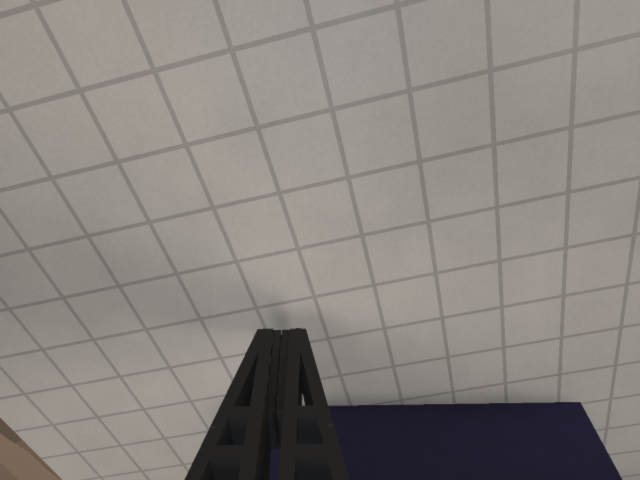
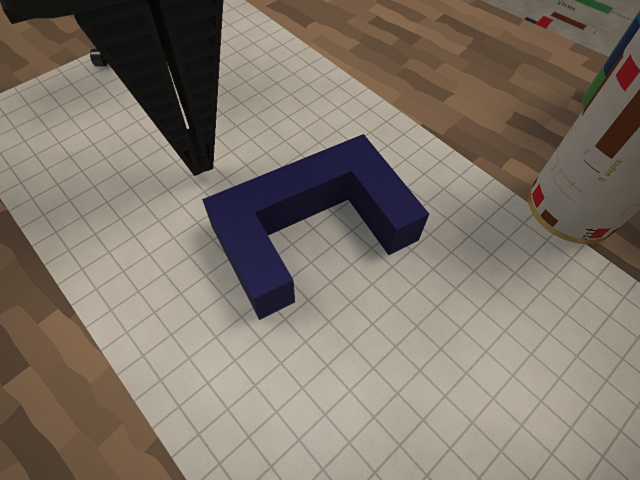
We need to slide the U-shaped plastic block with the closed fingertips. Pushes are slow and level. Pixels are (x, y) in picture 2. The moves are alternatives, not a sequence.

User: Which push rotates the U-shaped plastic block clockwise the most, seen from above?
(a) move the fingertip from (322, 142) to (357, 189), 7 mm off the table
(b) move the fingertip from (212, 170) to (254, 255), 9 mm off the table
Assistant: (a)

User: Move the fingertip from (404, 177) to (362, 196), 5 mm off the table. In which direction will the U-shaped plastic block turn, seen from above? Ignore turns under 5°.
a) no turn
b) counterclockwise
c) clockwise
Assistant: a

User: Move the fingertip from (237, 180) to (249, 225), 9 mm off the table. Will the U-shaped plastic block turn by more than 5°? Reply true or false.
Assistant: true

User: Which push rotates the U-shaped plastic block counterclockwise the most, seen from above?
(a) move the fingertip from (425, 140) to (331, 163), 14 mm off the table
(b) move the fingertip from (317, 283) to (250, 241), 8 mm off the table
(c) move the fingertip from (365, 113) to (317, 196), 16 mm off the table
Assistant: (a)

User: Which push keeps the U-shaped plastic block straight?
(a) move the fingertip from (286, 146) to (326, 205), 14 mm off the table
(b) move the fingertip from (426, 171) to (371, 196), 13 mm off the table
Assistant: (b)

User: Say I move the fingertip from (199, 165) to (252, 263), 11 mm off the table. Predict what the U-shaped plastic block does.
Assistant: It slides, and turns counterclockwise by about 35° (seen from above).

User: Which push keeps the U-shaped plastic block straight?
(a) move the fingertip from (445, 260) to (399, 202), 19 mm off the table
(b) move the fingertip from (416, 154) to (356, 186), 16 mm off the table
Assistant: (b)

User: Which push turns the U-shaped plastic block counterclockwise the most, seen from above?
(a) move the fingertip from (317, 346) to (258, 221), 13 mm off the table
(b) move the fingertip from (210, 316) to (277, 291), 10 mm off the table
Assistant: (b)
